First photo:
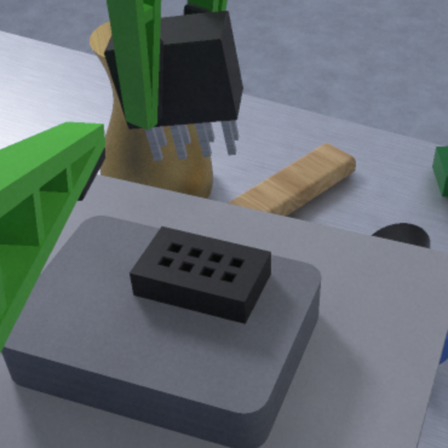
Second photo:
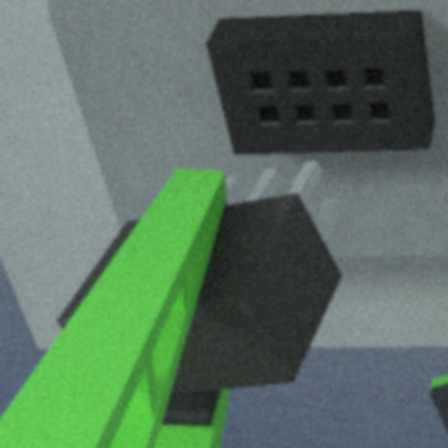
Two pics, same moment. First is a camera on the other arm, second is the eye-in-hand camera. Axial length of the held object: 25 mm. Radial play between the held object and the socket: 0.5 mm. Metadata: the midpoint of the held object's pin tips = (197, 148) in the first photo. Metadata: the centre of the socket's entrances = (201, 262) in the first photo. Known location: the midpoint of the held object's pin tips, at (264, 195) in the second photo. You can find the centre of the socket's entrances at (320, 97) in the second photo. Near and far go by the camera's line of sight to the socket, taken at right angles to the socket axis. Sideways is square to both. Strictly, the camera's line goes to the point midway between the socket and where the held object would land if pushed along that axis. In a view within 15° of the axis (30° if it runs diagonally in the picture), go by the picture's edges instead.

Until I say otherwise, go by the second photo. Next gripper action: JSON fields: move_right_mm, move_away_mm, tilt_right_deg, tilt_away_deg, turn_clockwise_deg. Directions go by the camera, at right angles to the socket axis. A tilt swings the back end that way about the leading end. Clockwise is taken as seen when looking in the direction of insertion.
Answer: {"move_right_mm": 2.0, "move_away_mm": 2.9, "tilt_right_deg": 6, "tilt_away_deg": -6, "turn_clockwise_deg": 15}

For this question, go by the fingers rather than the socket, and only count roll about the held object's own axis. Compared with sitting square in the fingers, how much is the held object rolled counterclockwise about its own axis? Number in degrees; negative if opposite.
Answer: 22
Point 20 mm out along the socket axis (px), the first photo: (194, 190)
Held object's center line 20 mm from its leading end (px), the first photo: (173, 55)
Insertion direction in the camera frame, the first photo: [-0.01, 0.66, 0.75]
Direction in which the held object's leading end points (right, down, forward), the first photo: [0.14, 0.66, 0.74]
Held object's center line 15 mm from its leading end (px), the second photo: (212, 284)
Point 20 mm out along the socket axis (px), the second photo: (288, 182)
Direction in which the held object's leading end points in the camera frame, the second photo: [0.22, -0.63, 0.74]
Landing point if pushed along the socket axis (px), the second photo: (312, 74)
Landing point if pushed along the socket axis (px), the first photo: (205, 252)
